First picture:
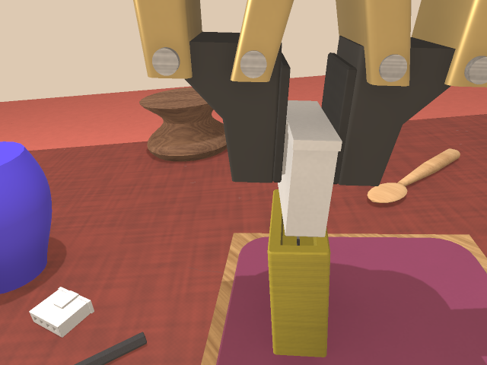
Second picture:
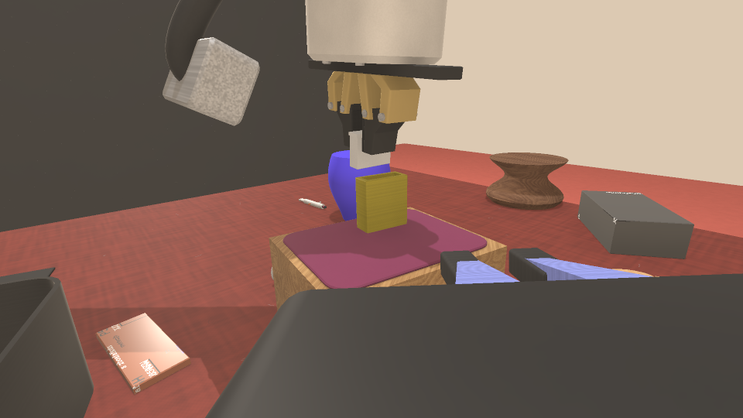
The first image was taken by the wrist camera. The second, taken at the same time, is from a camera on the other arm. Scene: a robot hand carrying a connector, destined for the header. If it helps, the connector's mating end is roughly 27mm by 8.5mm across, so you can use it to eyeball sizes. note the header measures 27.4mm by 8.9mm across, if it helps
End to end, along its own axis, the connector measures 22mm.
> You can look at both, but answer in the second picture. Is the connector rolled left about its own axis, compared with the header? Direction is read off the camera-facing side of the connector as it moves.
no

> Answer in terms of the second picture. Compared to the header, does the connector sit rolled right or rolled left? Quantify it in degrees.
6° right

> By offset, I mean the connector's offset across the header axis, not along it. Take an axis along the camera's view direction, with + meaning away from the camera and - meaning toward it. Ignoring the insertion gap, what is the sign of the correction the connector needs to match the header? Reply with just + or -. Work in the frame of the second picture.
+

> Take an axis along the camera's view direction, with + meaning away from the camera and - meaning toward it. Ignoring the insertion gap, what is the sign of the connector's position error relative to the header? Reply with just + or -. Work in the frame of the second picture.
-

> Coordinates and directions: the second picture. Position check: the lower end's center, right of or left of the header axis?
left

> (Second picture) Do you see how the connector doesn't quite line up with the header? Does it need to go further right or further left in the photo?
It needs to go further right.

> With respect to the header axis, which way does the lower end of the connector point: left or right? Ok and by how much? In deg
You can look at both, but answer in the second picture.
3° left

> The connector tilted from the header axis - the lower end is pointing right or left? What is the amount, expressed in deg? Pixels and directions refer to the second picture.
3° left

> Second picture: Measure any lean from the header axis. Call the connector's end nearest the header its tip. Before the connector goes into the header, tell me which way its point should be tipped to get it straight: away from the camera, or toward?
Toward

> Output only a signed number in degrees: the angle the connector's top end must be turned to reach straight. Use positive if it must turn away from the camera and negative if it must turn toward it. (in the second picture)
5
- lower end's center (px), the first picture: (297, 205)
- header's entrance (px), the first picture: (297, 216)
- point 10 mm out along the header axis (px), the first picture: (297, 184)
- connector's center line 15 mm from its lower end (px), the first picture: (303, 148)
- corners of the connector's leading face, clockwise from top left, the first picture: (277, 179), (307, 180), (324, 238), (285, 236)
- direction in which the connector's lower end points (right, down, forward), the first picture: [-0.02, 0.89, 0.46]
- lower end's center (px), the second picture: (370, 164)
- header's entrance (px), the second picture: (381, 176)
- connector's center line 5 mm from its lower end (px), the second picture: (370, 157)
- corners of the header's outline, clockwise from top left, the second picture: (360, 177), (394, 172), (401, 174), (367, 180)
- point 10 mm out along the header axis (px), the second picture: (381, 161)
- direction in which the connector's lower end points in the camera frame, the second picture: [-0.03, 0.92, 0.39]
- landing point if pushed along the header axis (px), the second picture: (370, 177)
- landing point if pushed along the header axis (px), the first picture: (298, 234)

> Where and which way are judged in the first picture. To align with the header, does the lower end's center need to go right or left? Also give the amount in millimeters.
0.0 mm
